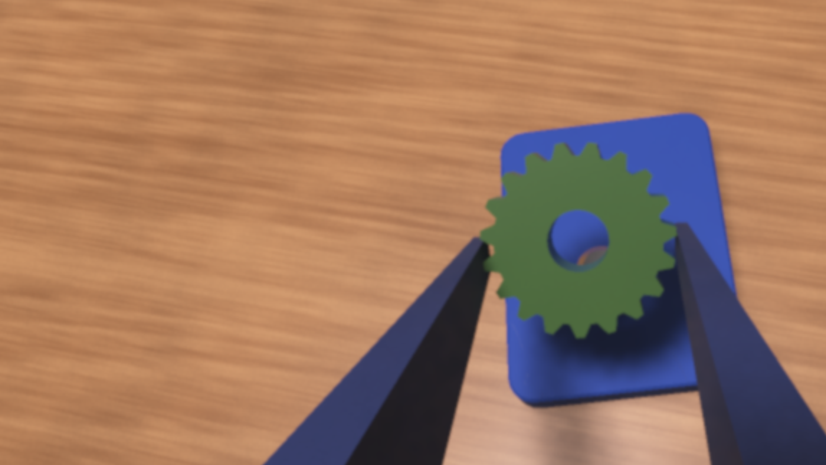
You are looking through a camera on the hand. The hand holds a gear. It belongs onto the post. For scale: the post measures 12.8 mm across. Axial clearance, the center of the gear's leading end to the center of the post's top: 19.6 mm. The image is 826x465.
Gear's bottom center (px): (581, 235)
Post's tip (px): (600, 266)
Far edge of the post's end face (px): (595, 251)
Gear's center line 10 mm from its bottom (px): (578, 240)
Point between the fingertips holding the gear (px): (581, 244)
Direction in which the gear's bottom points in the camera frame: [0.02, -0.12, 0.99]
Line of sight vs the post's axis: 22°
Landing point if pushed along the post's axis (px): (590, 266)
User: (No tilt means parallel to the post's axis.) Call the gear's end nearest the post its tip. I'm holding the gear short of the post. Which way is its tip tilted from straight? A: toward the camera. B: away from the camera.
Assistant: B
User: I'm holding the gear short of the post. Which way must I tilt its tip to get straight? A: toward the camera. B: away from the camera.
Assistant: A
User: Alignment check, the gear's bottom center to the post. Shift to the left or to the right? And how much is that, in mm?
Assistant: Right, 2 mm
